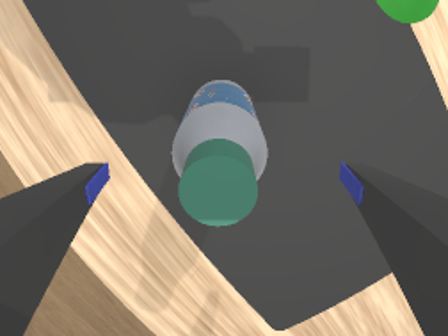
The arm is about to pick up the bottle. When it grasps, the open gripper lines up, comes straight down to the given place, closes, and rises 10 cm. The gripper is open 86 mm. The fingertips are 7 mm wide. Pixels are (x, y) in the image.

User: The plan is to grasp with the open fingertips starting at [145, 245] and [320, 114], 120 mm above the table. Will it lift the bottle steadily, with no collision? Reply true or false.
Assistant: true
